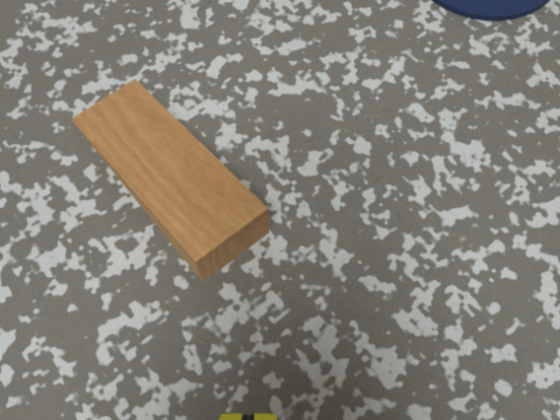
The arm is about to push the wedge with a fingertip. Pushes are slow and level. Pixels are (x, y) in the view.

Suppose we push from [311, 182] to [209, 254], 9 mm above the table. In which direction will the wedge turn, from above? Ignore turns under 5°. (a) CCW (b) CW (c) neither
b
